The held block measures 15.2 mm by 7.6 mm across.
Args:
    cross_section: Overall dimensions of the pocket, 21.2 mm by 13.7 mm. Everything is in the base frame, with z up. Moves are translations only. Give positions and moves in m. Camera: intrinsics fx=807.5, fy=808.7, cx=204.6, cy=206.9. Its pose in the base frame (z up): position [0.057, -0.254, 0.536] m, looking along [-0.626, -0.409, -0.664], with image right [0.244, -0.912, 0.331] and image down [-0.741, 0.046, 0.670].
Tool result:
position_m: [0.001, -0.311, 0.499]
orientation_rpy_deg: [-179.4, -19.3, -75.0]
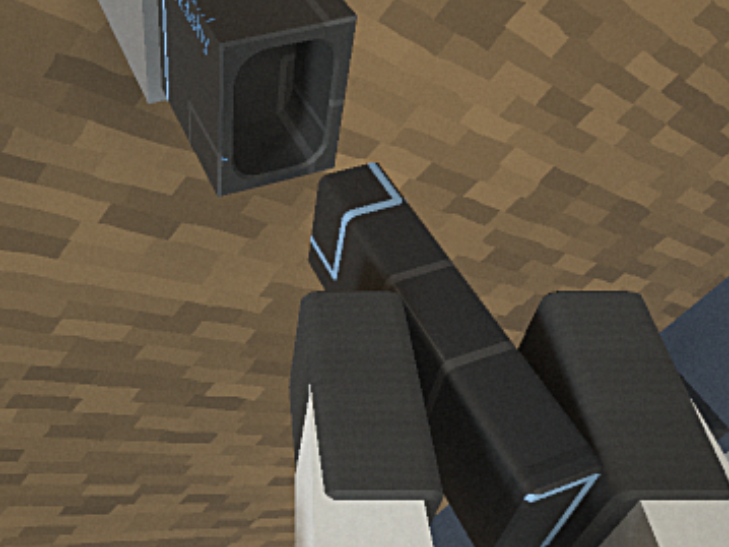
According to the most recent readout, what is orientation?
[-179.4, -19.3, -75.0]
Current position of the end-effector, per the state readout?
[0.001, -0.311, 0.499]
